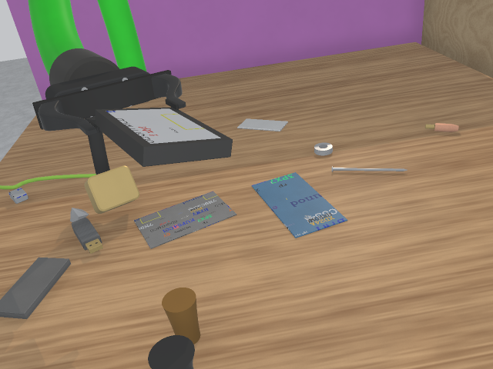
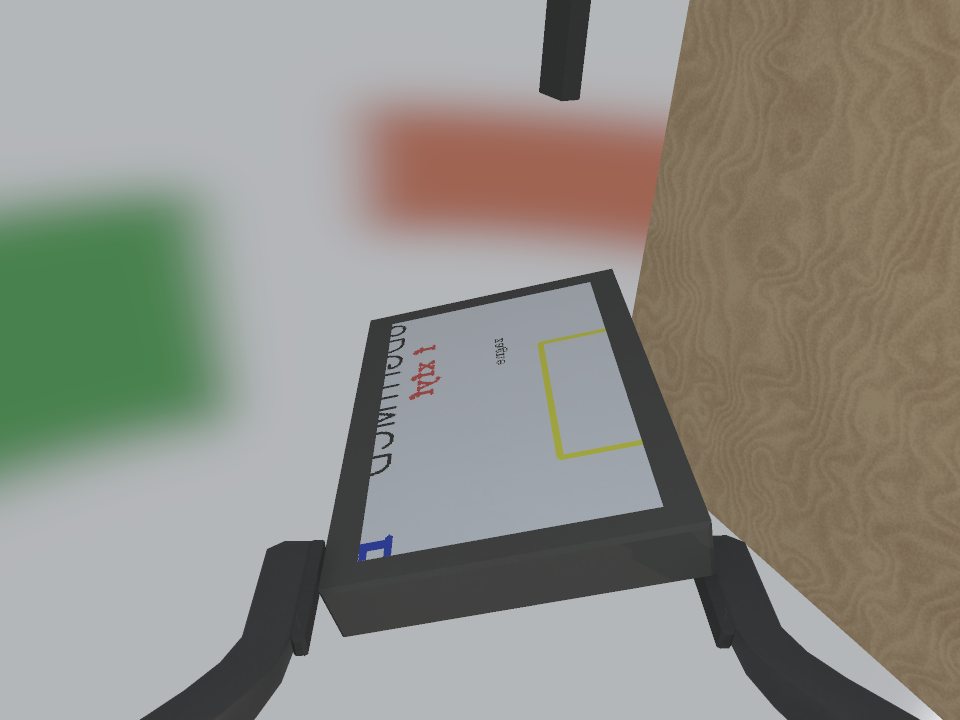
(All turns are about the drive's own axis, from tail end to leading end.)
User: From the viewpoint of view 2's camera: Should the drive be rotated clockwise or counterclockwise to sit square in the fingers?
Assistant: clockwise
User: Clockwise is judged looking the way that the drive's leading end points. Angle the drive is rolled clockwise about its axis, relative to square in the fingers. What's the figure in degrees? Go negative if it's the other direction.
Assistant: -13
